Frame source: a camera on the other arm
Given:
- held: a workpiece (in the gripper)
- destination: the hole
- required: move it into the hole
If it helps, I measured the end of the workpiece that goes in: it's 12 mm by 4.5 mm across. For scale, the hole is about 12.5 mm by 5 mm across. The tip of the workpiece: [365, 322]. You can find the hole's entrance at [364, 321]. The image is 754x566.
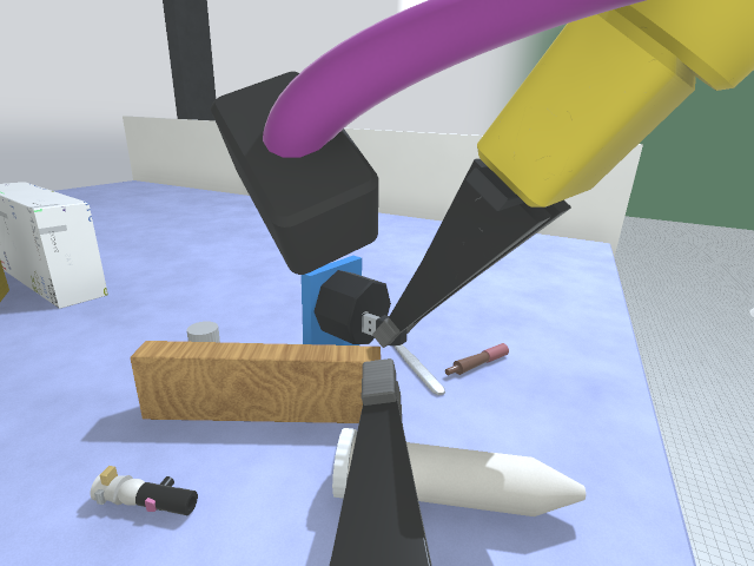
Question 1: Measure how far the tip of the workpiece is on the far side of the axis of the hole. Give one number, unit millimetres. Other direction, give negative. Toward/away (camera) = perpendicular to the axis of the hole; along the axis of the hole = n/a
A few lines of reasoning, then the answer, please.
Leading end at [365, 322], hole at [364, 321]
Gap along the axis ≈ 6.4 mm
Pushed straight in, it lands at [357, 319]
Its miss has a component of 7.3 px to the near side
Scale that way ≈ 0.87 px/mm
Offset = 7.3 / 0.87 = 8.4 mm
So: -8.4
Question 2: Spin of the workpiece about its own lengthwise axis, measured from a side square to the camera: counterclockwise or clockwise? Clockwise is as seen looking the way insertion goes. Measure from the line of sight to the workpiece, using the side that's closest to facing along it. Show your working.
Across its leading end, its midline runs from [365, 313] to [365, 331]
Square to the camera, that would run from [368, 313] to [362, 331]
So it's rolled about 30° counterclockwise
So: Counterclockwise
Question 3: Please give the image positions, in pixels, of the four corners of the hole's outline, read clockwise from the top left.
[362, 314], [367, 311], [366, 328], [362, 331]
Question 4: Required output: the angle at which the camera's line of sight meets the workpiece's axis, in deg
54°
